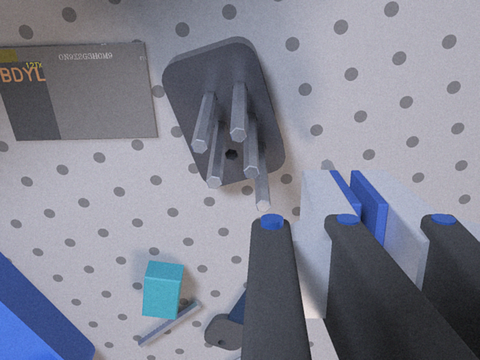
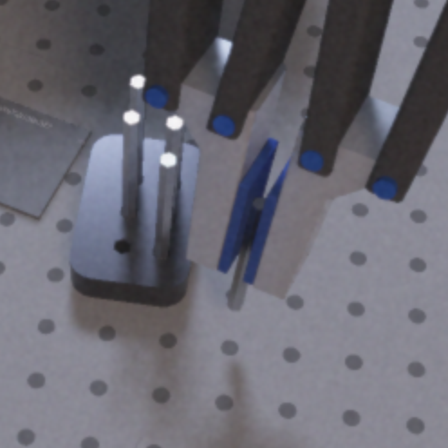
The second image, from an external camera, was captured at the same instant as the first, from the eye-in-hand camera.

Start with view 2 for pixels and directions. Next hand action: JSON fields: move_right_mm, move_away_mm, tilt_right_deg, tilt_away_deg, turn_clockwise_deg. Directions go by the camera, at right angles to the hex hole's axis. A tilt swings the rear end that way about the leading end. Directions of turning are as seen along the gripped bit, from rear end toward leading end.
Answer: {"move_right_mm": -30.0, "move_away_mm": 14.7, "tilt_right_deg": -2, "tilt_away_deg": -1, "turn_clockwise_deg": -18}
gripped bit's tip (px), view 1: (326, 164)
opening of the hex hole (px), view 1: (231, 155)
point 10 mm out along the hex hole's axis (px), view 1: (230, 168)
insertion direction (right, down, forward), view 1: [0.01, -0.51, 0.86]
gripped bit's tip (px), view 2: (234, 305)
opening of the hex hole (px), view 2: (122, 246)
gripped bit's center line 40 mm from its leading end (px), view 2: (259, 208)
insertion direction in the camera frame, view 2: [0.00, 0.44, 0.90]
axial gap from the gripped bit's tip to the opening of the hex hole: 0.2 mm
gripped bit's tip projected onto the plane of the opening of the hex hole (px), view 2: (234, 305)
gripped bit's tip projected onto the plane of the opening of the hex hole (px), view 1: (326, 163)
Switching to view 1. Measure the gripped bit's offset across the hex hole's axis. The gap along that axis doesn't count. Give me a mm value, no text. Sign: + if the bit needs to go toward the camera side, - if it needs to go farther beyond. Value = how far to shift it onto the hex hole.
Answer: 9.2
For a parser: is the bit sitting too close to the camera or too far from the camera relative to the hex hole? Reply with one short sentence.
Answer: It is too far from the camera.
